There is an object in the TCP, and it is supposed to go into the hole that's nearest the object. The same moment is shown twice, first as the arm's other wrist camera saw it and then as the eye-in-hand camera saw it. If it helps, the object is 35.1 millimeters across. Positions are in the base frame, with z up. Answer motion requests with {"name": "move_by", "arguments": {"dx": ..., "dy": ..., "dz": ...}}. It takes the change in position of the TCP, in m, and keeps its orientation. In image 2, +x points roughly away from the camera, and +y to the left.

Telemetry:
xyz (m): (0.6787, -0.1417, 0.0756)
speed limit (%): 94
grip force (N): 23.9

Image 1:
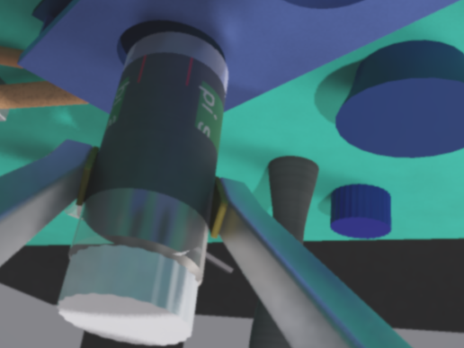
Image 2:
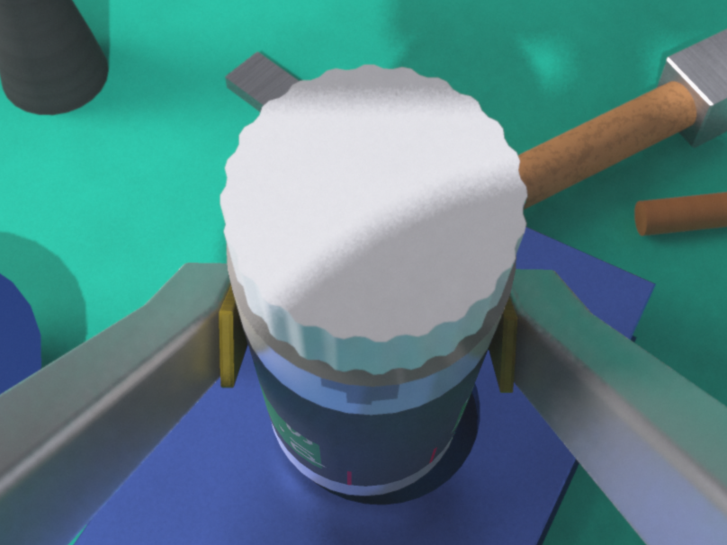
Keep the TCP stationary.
{"name": "move_by", "arguments": {"dx": 0.0000, "dy": 0.0000, "dz": 0.0000}}
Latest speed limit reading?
94%
